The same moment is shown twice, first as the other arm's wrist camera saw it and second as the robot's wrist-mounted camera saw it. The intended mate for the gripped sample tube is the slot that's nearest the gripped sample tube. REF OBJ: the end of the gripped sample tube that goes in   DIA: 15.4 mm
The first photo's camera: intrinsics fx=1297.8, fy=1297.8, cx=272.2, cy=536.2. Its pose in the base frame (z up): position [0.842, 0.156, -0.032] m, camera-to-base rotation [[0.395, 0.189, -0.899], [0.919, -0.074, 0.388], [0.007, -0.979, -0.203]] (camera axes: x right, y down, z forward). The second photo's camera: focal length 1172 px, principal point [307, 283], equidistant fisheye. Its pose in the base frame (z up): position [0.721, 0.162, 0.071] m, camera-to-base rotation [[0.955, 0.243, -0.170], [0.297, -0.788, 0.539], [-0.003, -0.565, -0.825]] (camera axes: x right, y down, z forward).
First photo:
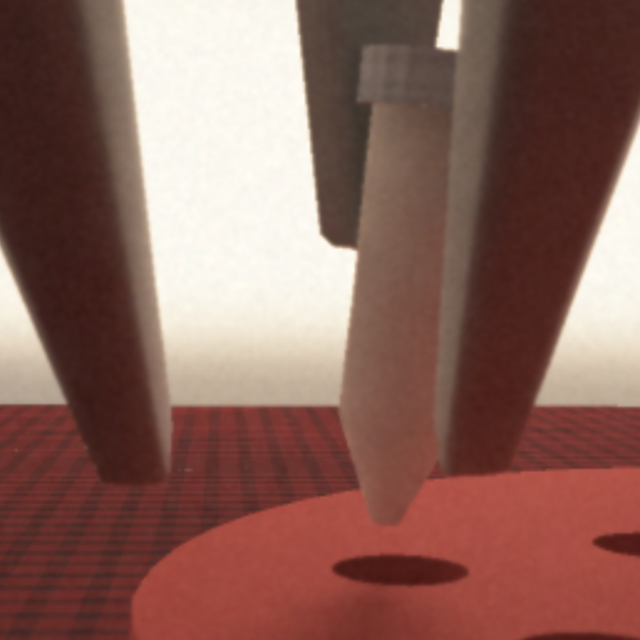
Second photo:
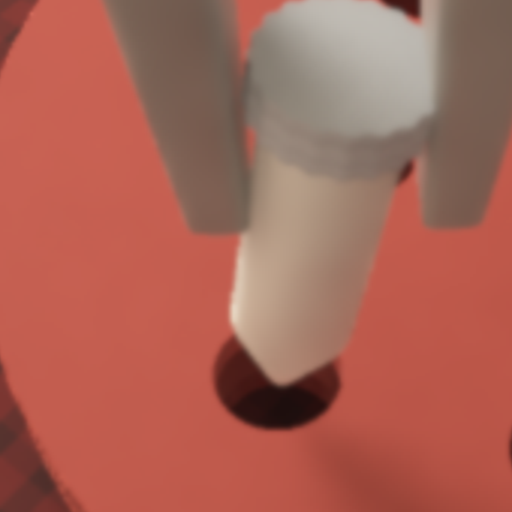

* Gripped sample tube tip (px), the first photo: [385, 521]
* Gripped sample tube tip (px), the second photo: [281, 371]
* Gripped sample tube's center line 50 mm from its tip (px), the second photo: [335, 118]
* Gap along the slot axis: 7 mm
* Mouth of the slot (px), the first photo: [400, 569]
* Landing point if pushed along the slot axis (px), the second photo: [282, 397]
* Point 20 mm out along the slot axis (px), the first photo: [404, 421]
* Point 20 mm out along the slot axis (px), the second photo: [273, 294]

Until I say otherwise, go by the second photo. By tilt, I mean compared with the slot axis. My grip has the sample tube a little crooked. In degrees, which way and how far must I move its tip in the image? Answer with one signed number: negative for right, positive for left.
-7°

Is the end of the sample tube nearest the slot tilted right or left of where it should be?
left
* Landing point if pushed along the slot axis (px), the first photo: [383, 574]
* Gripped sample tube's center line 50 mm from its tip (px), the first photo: [435, 124]
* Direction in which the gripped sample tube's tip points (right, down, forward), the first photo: [-0.09, 0.95, 0.29]

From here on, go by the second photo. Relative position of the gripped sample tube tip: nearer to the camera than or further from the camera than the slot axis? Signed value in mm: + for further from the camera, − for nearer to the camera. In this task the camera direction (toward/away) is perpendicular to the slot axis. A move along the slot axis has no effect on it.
-4

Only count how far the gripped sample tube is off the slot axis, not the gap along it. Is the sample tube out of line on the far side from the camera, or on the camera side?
On the camera side, 4 mm.
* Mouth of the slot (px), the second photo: [277, 373]
